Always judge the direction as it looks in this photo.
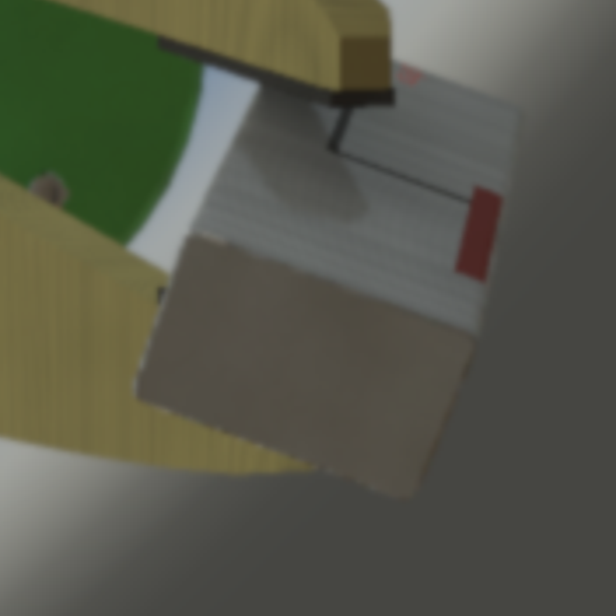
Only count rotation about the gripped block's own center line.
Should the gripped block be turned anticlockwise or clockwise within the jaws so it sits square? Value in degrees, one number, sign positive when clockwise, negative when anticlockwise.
-19.4
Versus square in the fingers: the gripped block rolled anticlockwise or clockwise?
clockwise
